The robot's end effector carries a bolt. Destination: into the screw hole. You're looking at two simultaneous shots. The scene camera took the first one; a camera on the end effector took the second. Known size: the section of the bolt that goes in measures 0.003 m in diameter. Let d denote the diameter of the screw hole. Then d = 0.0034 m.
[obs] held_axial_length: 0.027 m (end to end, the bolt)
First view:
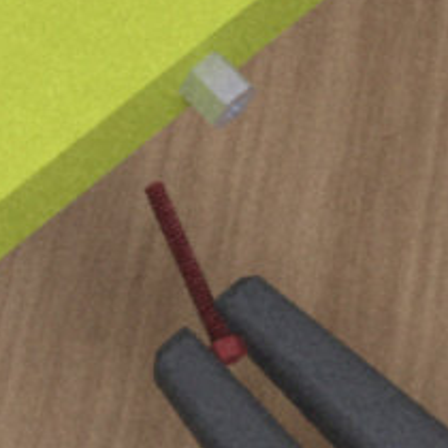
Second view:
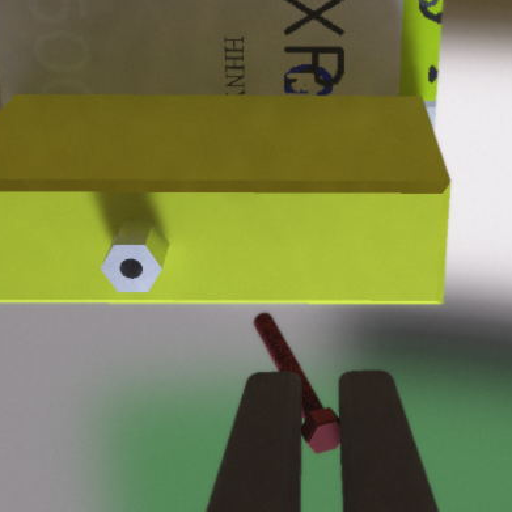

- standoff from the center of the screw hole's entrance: 3.4 mm
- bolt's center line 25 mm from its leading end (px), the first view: x=225, y=349
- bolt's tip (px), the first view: x=153, y=186
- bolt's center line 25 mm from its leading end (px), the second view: x=322, y=429
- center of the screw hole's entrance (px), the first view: x=235, y=107
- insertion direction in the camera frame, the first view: [-0.66, -0.69, 0.29]
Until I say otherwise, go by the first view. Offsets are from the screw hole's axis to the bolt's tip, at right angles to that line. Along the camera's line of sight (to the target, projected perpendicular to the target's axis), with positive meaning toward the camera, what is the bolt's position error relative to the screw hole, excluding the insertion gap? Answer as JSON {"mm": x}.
{"mm": 12.9}
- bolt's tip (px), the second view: x=262, y=320
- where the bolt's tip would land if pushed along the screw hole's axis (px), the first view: x=137, y=169
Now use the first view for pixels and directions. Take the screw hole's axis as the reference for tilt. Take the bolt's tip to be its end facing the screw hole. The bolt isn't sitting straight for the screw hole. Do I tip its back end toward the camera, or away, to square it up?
Away
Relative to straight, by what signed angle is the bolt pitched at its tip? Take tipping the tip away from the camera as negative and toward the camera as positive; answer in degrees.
-7°
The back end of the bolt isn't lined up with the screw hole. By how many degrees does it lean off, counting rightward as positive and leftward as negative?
-19°
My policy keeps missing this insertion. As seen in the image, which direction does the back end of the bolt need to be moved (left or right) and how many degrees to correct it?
Right, 19 degrees
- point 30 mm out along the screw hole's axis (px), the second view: x=83, y=399
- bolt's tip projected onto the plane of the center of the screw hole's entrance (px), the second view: x=263, y=307
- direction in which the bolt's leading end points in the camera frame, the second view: [-0.35, -0.34, 0.87]
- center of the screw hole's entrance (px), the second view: x=131, y=268
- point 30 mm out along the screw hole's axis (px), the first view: x=382, y=252
